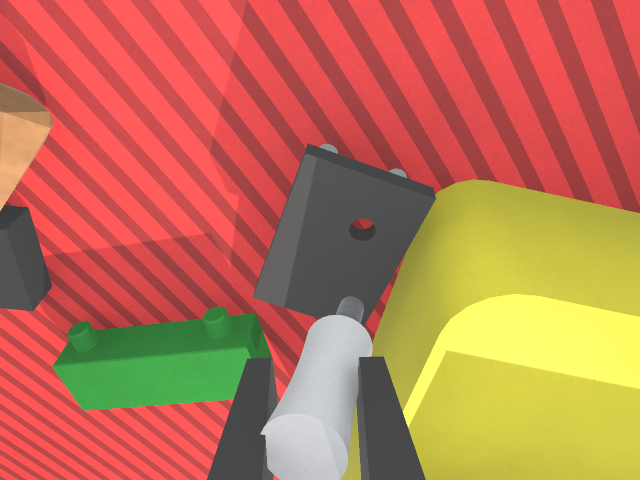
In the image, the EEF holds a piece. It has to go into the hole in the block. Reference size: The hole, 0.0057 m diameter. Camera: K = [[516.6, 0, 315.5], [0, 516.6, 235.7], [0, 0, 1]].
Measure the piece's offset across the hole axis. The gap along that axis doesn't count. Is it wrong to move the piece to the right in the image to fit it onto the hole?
No
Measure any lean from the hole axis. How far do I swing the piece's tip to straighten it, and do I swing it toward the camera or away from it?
15°, toward the camera
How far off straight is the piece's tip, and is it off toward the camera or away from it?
15°, away from the camera
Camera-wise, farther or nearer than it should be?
Farther
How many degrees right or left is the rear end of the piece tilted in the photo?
8° left.
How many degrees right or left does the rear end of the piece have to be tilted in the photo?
8° right.
